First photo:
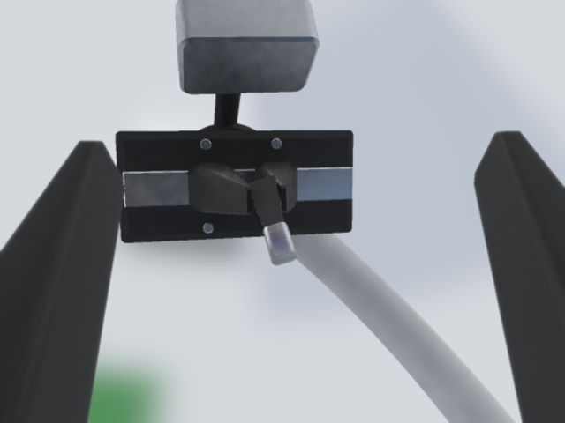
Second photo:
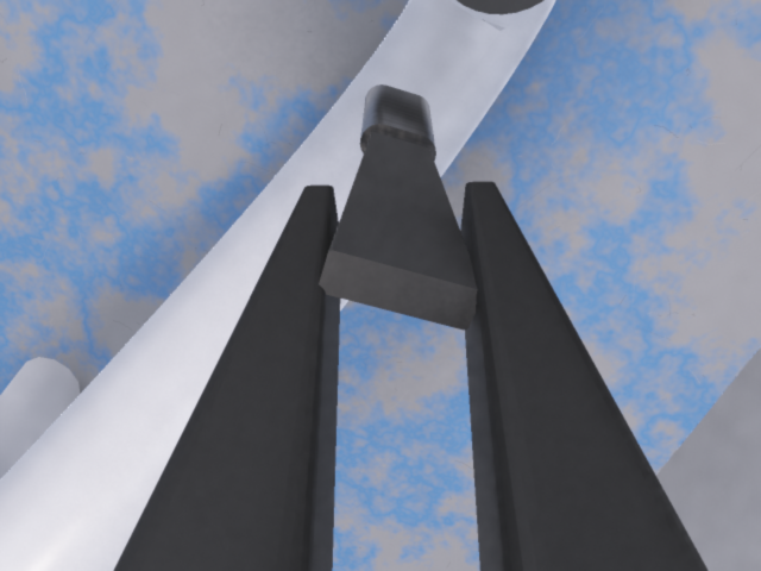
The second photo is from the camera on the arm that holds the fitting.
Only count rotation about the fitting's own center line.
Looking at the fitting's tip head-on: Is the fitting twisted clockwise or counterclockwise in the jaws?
Counterclockwise

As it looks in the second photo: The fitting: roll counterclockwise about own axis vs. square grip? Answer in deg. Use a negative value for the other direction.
-19

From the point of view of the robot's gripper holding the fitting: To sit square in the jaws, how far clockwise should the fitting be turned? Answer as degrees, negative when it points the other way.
-19

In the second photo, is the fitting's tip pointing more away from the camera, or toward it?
Away
